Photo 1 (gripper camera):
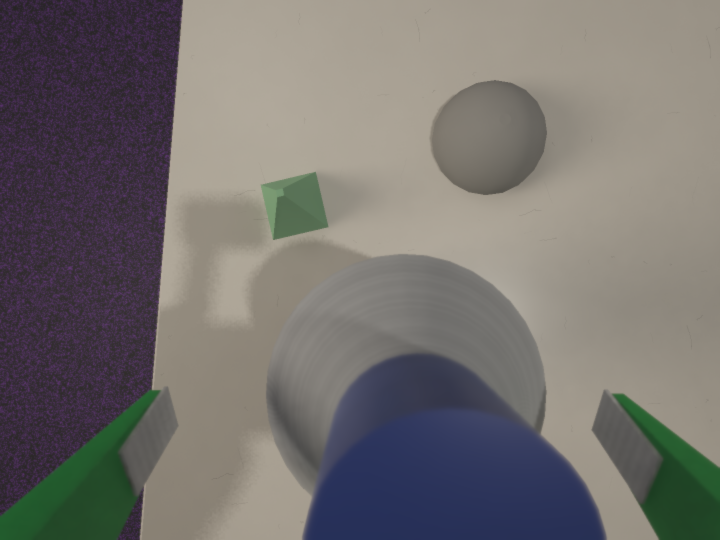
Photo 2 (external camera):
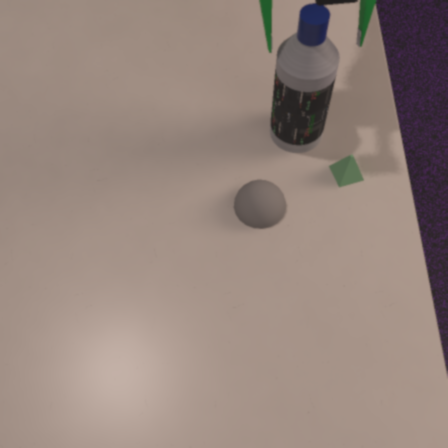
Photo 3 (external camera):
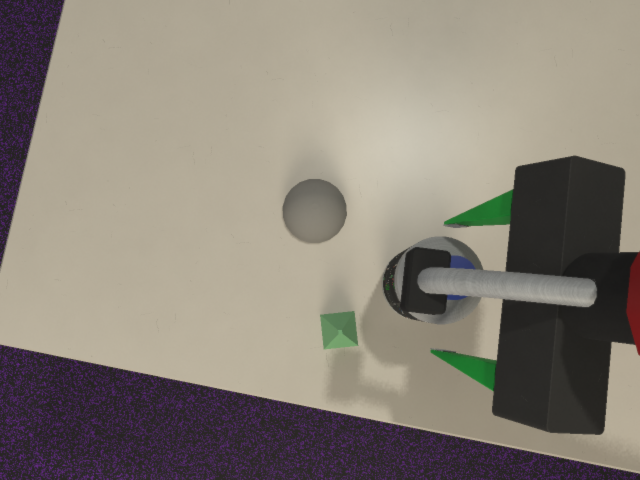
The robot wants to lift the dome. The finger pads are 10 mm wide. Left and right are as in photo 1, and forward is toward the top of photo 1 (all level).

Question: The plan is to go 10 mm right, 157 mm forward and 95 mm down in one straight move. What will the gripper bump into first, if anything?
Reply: The bottle
